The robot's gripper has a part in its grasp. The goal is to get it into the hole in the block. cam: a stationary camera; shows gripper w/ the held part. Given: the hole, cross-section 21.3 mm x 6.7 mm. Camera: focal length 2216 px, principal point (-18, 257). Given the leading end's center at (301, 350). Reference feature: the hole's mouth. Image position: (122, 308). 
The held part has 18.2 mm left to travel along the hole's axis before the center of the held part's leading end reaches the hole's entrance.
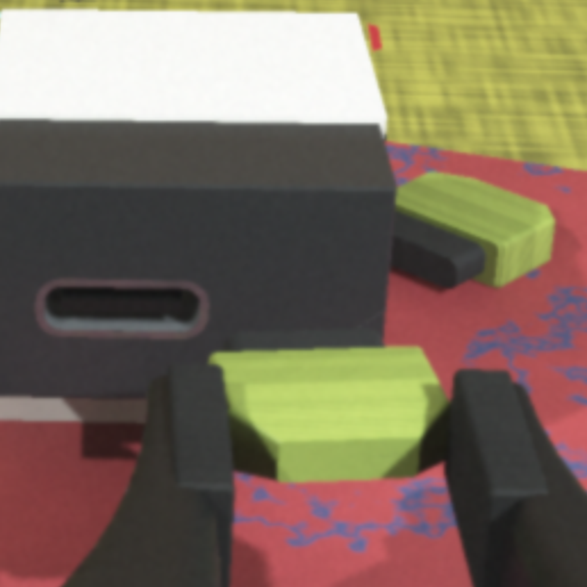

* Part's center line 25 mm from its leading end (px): (341, 444)
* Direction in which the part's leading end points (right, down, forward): [-0.06, -0.40, 0.91]
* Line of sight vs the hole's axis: 28.5 degrees
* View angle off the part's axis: 28.5 degrees
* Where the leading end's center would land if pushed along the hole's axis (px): (290, 284)
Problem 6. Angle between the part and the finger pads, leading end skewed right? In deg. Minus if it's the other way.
-6.1
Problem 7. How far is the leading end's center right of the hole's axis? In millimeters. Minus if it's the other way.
23.0
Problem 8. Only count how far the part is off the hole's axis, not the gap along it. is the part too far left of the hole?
no
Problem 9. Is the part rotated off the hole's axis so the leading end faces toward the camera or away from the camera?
Away
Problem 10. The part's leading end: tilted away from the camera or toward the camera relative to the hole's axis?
Away
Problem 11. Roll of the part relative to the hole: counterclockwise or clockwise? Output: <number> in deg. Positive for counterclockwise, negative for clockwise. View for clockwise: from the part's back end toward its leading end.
0.0
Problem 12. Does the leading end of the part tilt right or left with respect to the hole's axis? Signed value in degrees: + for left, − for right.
6.5
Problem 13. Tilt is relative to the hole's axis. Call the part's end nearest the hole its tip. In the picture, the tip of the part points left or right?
left
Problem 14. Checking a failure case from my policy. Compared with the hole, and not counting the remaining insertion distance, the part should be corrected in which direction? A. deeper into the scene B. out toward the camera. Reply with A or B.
A
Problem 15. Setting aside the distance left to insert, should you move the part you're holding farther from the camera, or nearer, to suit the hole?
Farther
